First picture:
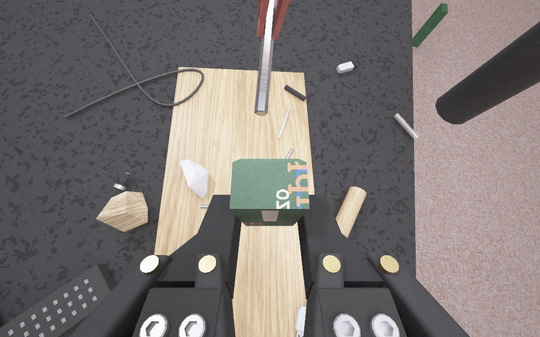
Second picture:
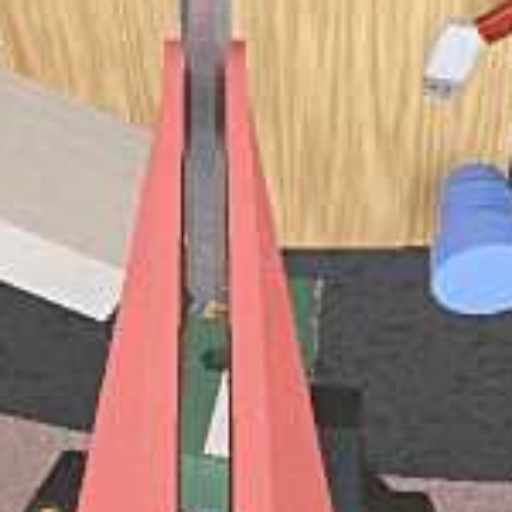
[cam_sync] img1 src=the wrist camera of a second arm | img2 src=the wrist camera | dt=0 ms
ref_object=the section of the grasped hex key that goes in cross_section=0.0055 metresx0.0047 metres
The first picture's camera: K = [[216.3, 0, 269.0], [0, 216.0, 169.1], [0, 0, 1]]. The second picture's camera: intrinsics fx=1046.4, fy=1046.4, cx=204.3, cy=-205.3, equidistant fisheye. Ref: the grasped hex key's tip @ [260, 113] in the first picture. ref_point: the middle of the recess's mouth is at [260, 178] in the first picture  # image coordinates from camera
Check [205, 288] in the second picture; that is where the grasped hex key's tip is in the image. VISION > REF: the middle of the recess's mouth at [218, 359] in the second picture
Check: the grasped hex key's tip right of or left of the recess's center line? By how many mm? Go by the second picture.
left, 1.3 mm
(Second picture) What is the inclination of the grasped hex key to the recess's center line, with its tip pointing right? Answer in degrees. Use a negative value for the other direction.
-2
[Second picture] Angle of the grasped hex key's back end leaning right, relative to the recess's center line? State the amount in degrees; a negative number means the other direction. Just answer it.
2
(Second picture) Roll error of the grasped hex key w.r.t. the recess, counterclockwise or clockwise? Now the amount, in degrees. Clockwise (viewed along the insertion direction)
Unclear from this view: somewhere between 15 degrees clockwise and 17 degrees counterclockwise. I'd look again from closer, or from another side.
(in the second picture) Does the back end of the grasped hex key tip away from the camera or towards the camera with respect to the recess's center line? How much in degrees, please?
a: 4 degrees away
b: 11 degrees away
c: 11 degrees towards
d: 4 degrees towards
c
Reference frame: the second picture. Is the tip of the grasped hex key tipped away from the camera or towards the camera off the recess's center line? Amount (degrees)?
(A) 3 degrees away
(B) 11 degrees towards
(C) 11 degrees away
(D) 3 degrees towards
C
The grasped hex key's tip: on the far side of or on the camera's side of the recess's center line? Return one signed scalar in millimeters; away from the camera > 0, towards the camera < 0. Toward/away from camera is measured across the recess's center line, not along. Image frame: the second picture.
-6.5
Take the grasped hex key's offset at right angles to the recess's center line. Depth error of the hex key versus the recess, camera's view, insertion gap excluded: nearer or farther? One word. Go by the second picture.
nearer
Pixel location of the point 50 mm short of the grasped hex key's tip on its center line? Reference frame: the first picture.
[270, 10]
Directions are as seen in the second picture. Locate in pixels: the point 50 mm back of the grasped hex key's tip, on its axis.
[205, 61]
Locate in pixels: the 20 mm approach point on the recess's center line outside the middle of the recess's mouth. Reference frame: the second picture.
[213, 282]
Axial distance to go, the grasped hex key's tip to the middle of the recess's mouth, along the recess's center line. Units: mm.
26.1 mm
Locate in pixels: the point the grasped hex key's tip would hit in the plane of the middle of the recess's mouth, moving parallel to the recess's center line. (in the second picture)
[211, 389]
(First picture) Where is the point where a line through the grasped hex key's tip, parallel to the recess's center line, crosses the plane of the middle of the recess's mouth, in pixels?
[259, 173]
